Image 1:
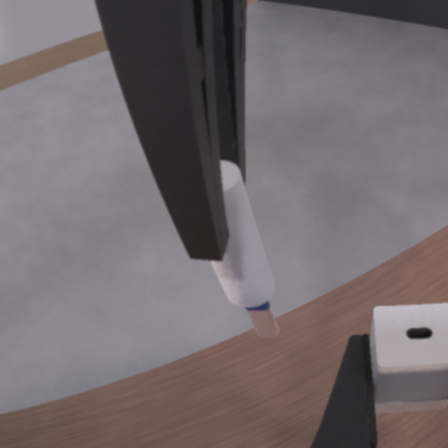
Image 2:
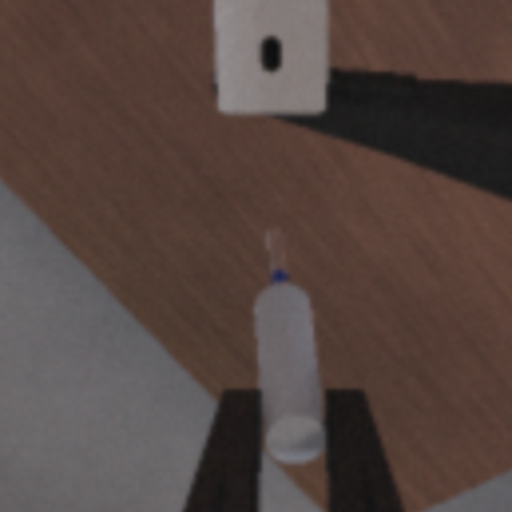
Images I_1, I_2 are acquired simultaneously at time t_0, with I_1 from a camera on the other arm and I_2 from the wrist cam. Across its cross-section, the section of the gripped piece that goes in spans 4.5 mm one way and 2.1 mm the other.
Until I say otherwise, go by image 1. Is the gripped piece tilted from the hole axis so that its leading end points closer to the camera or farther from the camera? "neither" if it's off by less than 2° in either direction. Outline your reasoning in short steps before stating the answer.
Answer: Leading end at (269, 333)
20 mm back along its center line: (243, 272)
If it were straight, that would be at (257, 266)
The difference has a component of 7.0 px closer to the camera
At about 4.52 px/mm, that's 7.0 / 4.52 = 1.5 mm
Its rear end leans asin(1.5 / 20) = 4° that way, so its leading end points farther from the camera
So: Farther

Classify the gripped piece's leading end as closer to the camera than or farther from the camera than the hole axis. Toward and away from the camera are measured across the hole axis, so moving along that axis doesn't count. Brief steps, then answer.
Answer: Image 1: leading end at (269, 333), hole at (419, 333)
Image 2: leading end at (275, 238), hole at (271, 54)
Let g be the gap along the axis, d the offset away from image 1's camera, and s the offset to the right in image 1
s ≈ -29.1 mm
In image 1 it looks -7.5 mm out along the axis: 0.57 g + 0.79 d + 0.23 s = -7.5
In image 2 it looks 1.4 mm across the axis (right is positive): -1.0 d = 1.4
Solving: g = 0.5 mm, d = -1.4 mm
So: Closer
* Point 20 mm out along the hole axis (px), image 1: (435, 266)
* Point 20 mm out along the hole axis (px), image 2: (269, 124)
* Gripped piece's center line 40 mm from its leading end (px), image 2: (295, 438)
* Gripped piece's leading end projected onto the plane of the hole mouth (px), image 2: (275, 237)
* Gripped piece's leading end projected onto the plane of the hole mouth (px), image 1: (269, 334)
